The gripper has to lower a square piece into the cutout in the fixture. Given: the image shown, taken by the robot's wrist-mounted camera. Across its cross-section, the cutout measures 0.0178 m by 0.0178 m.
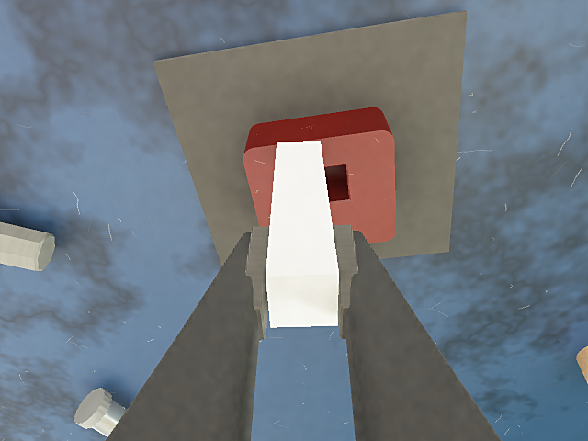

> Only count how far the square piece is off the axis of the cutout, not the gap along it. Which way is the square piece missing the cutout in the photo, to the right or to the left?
It's missing it to the left.
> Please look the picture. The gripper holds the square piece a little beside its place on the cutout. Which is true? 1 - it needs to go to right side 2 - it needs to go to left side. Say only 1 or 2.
1
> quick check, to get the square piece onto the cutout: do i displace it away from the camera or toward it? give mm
away from the camera, 16.2 mm
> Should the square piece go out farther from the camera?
Yes
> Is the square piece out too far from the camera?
No
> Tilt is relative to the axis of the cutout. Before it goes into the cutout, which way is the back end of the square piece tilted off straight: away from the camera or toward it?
The back end is tilted 2.7° toward the camera.
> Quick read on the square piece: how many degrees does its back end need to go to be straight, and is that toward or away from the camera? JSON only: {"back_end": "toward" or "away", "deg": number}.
{"back_end": "away", "deg": 2.7}
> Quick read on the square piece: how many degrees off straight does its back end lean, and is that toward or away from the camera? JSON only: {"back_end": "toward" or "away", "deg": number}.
{"back_end": "toward", "deg": 2.7}
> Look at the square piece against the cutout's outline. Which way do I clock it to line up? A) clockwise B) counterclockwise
B
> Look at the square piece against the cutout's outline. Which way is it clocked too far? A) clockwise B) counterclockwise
A
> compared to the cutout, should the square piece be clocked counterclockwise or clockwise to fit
counterclockwise
